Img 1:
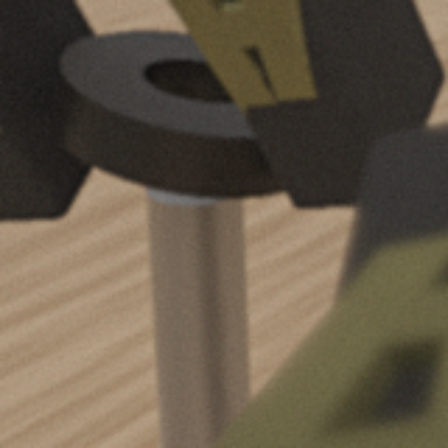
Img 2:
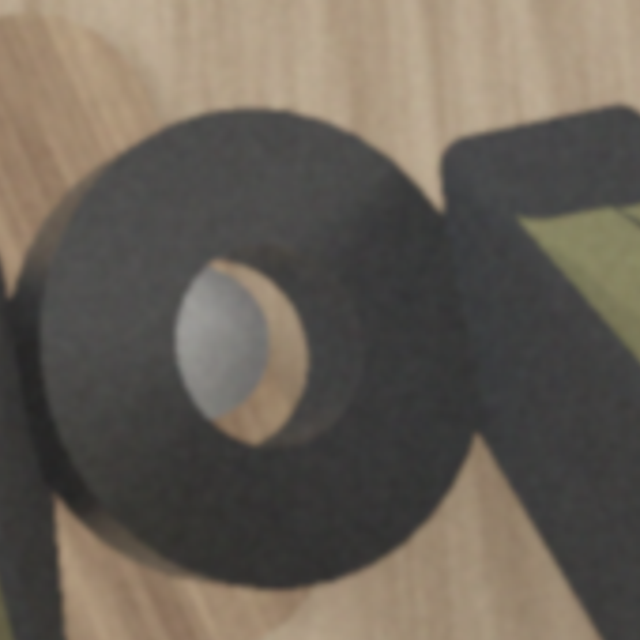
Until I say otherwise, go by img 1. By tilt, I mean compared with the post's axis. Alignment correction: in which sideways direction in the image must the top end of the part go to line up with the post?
Left

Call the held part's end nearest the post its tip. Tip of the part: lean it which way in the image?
Right

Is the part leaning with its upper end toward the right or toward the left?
Its upper end is leaning toward the right.

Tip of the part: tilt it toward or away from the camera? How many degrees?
Toward, 5°

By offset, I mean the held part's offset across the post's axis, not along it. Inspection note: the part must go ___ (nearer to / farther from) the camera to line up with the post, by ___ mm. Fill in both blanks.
Farther from, 1 mm

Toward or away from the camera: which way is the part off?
Toward the camera

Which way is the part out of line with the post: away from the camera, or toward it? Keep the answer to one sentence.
It is out of line toward the camera.
